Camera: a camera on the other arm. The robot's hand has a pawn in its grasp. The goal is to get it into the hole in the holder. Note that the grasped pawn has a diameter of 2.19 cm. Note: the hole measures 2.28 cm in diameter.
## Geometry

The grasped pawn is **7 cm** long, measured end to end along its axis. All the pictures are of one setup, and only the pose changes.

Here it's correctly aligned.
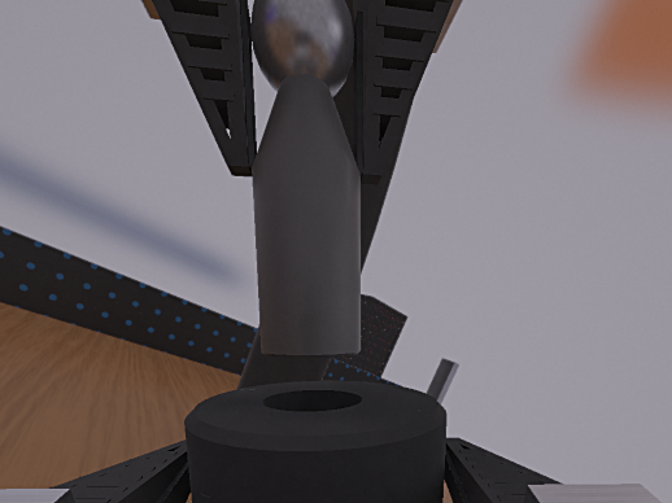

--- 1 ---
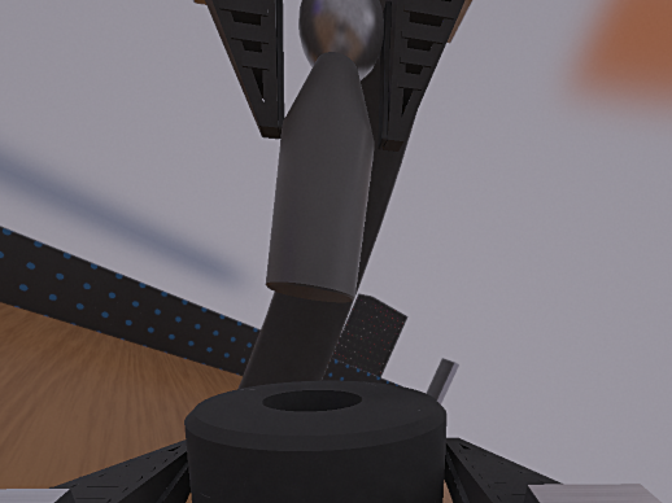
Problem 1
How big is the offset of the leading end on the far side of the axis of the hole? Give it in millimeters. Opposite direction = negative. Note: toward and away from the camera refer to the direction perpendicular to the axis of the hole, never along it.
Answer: 10.9
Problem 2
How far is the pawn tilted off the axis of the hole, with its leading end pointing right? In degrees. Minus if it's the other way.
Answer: -8
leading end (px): (310, 294)
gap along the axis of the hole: 24.2 mm

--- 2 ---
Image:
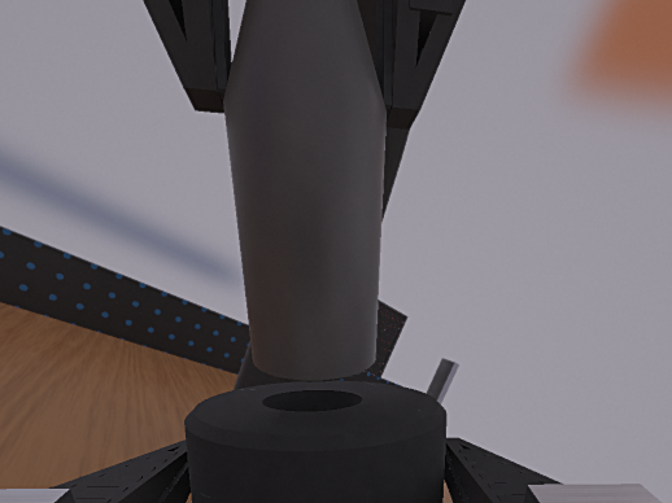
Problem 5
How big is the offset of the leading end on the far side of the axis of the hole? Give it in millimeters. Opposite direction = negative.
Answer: -15.8
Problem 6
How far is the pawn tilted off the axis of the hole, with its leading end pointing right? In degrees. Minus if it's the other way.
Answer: 1
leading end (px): (315, 358)
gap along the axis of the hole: 11.1 mm

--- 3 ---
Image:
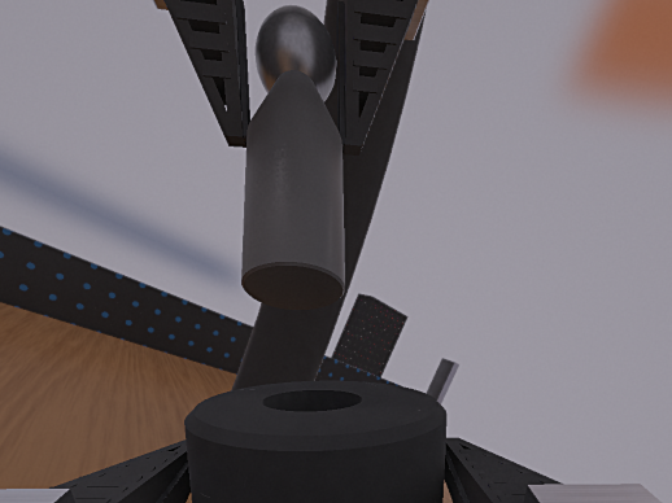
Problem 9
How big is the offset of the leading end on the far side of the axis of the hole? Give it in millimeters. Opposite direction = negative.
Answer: -0.1
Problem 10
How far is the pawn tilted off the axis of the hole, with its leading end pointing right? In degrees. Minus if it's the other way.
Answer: -2
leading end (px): (294, 290)
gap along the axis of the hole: 24.2 mm
